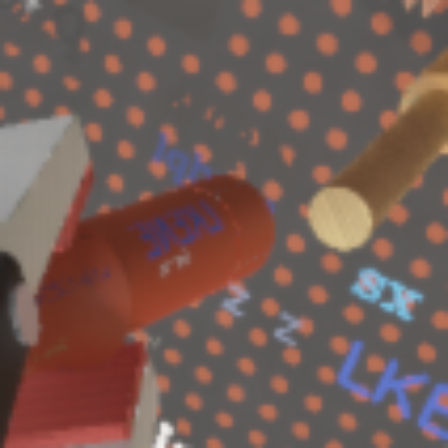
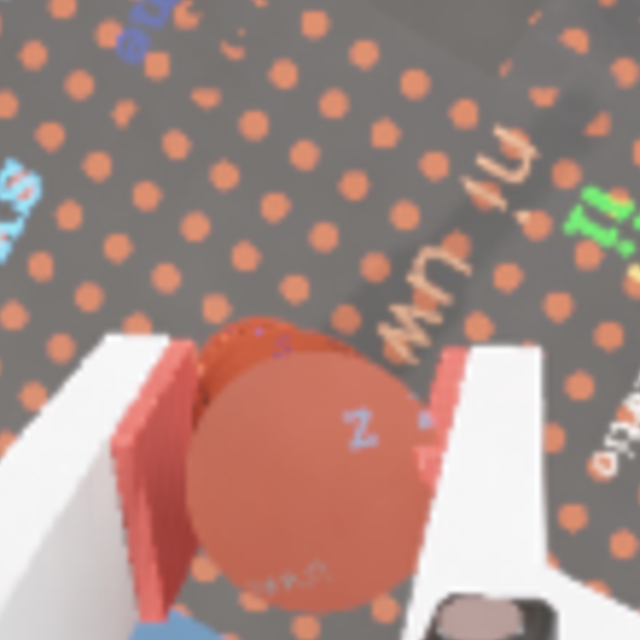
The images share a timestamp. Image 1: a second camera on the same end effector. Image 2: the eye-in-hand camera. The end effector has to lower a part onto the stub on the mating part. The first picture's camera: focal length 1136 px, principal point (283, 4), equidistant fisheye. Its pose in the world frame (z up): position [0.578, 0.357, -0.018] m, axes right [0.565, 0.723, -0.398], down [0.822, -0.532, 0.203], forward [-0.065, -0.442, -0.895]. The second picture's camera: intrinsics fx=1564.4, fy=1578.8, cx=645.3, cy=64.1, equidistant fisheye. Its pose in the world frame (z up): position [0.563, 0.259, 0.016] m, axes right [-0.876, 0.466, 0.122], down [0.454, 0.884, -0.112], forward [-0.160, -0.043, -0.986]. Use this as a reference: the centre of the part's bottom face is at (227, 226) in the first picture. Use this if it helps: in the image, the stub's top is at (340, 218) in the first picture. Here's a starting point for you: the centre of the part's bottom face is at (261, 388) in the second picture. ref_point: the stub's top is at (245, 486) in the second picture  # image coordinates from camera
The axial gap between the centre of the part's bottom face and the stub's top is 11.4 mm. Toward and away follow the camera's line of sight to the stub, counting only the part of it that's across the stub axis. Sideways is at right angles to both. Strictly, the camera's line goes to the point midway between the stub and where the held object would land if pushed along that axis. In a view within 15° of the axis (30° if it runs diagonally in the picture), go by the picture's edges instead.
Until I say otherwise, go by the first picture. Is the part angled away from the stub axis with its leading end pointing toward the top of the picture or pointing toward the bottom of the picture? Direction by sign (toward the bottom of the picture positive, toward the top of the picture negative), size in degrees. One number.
8

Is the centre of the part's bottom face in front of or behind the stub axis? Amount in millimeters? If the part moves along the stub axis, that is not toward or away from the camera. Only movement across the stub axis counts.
behind, 8 mm
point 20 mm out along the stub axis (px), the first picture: (286, 273)
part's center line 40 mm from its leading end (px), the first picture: (66, 292)
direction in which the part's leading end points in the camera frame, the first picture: [0.41, -0.02, 0.91]
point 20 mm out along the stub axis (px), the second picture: (220, 516)
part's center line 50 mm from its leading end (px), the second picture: (302, 458)
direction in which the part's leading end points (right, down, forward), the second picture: [-0.30, 0.10, 0.95]
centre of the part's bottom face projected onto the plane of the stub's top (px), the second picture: (273, 378)
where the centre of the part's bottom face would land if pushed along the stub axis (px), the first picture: (260, 198)
